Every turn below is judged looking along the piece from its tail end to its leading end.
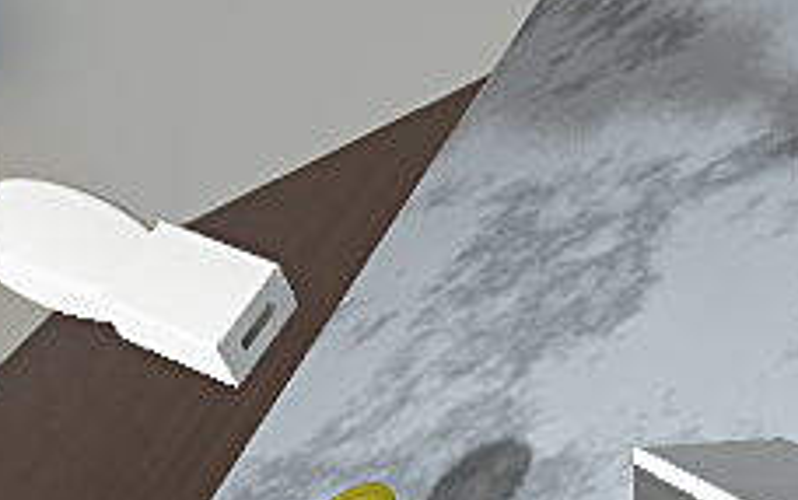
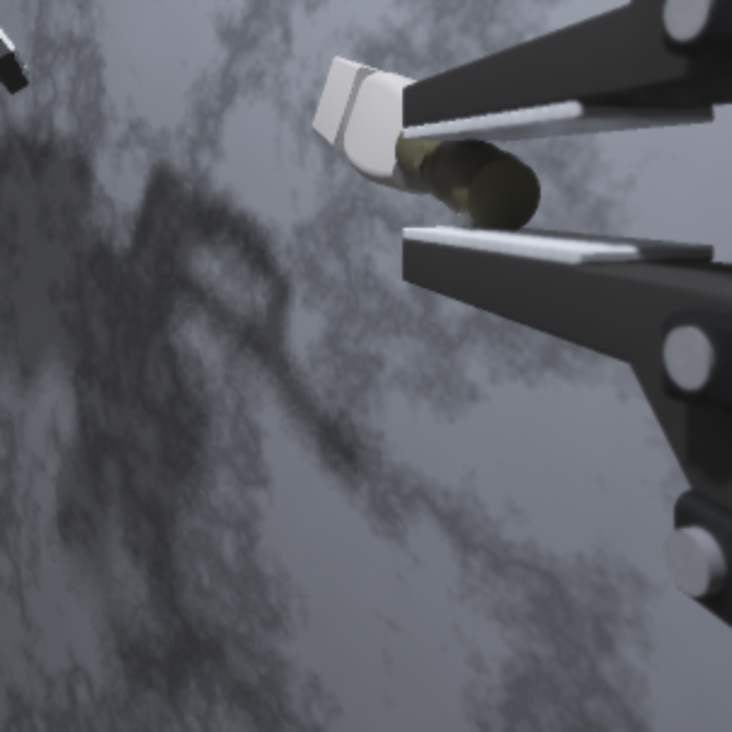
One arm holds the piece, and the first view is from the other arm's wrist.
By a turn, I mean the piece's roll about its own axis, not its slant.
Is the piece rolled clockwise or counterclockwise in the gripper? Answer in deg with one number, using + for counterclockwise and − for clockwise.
-16
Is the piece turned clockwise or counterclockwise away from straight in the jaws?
Clockwise
